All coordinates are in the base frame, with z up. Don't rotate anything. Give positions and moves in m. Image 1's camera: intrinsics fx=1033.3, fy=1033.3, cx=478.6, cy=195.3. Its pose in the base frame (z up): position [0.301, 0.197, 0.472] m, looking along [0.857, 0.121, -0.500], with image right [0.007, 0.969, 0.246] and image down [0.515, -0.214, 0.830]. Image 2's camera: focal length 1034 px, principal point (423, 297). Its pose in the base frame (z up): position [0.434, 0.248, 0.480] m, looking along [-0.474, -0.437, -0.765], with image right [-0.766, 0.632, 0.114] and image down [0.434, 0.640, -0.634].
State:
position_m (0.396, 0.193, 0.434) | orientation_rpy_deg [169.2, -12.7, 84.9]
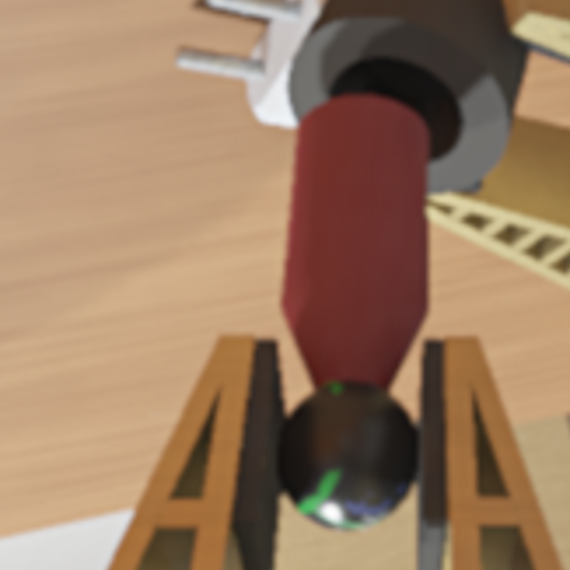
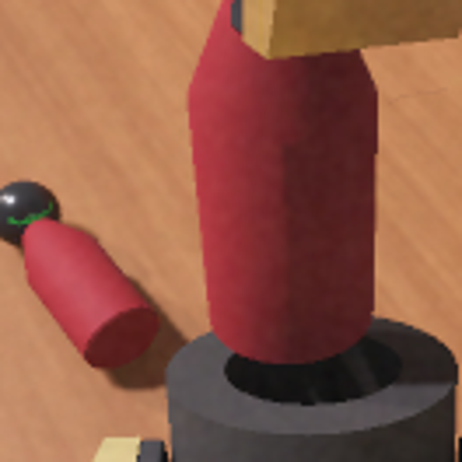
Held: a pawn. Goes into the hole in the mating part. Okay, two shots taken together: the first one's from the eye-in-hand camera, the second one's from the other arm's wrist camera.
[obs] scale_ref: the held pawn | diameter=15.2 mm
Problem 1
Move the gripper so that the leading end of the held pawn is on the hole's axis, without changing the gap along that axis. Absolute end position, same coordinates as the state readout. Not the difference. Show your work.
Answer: Now at (0.396, 0.193, 0.434)
Move by (-0.001, 0.003, 0.001)
x: 0.396 - 0.001 = 0.395
y: 0.193 + 0.003 = 0.196
z: 0.434 + 0.001 = 0.435
Answer: (0.395, 0.196, 0.435)
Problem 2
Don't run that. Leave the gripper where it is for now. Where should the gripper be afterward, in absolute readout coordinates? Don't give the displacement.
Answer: (0.396, 0.193, 0.434)
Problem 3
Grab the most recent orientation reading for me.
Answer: [169.2, -12.7, 84.9]
